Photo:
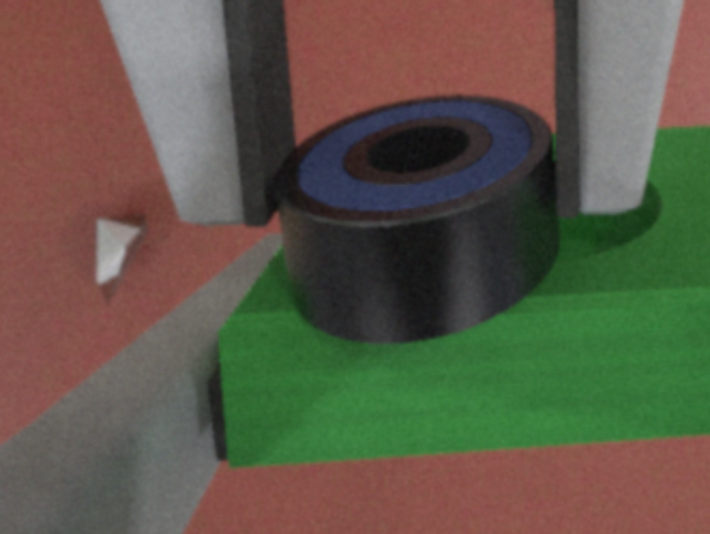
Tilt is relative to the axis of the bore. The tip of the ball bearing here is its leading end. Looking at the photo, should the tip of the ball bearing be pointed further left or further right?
It should be pointed further left.
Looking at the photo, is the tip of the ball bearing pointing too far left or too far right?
It's pointing too far right.
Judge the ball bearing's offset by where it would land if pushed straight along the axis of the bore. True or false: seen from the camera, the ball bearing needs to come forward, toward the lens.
False
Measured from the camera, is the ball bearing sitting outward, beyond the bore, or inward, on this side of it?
Inward
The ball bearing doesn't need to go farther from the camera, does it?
Yes, it does.
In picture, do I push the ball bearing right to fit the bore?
Yes
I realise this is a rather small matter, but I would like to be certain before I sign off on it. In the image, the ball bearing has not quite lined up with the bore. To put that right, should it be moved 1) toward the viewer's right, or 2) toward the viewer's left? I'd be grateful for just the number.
1
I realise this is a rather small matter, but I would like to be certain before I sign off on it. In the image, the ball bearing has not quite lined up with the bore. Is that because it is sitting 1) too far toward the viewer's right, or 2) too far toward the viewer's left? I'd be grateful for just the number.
2
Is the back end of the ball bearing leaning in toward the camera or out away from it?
toward
